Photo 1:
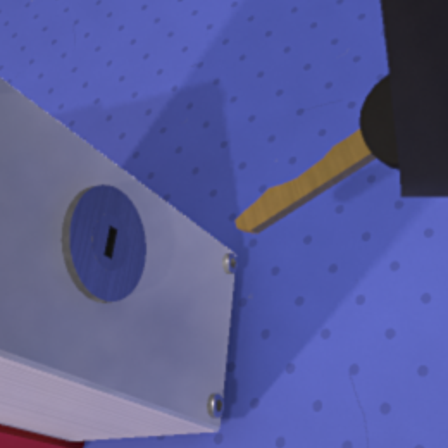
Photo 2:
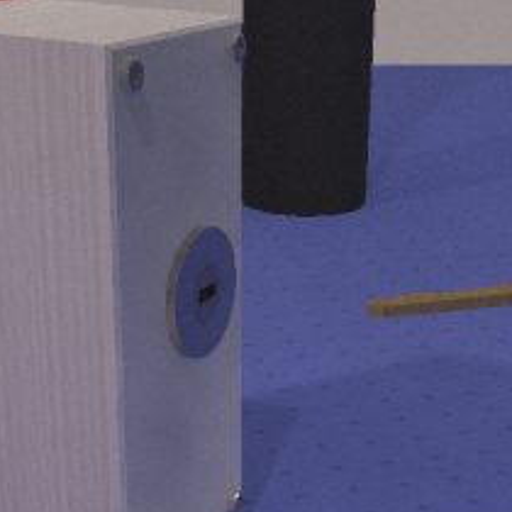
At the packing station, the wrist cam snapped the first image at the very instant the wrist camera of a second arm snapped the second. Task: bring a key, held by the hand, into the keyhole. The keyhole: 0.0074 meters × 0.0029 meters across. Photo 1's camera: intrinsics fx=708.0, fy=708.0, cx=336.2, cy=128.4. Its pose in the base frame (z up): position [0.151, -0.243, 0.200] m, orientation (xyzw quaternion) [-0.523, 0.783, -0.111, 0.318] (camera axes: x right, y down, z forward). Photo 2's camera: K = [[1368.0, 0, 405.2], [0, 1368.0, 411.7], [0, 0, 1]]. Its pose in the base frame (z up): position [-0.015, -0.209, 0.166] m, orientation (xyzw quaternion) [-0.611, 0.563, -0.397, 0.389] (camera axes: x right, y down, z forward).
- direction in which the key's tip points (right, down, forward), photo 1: [-0.81, 0.53, 0.25]
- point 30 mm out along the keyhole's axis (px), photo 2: (346, 315)
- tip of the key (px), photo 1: (239, 226)
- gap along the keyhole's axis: 35.4 mm
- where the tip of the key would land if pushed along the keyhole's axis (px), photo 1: (99, 250)
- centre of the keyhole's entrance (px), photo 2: (206, 293)
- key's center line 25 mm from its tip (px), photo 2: (499, 295)
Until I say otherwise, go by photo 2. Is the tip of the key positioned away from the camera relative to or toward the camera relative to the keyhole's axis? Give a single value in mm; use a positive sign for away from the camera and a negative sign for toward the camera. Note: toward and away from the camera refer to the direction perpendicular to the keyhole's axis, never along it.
-4.1
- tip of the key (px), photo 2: (367, 308)
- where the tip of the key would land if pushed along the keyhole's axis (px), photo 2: (199, 282)
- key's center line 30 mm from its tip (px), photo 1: (358, 149)
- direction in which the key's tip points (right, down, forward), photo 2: [-0.99, 0.10, 0.05]
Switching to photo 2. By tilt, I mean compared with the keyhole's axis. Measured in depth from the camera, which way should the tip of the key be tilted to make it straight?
Away from the camera
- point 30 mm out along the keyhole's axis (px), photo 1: (225, 221)
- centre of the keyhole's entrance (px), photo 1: (110, 242)
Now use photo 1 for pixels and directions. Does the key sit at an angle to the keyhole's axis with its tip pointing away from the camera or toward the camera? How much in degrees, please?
toward, 1°
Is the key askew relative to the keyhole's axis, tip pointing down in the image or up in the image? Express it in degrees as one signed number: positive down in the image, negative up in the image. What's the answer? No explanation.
+21
